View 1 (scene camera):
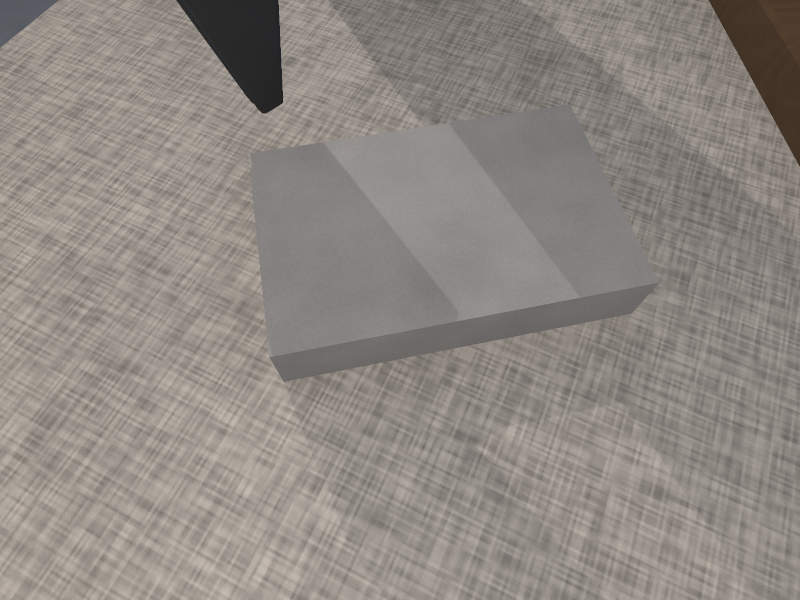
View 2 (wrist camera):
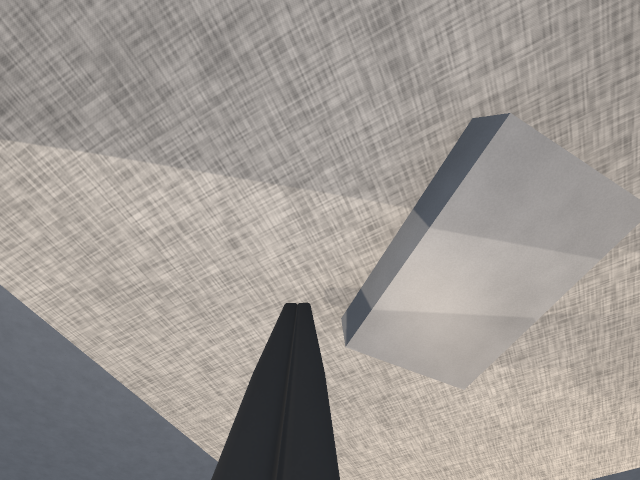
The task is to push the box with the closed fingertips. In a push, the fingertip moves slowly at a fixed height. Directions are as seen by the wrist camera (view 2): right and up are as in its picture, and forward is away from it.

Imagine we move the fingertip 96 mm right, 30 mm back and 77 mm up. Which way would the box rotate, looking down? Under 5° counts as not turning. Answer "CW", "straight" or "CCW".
CW

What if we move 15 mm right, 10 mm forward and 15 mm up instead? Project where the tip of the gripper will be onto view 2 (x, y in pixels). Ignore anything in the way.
(326, 277)
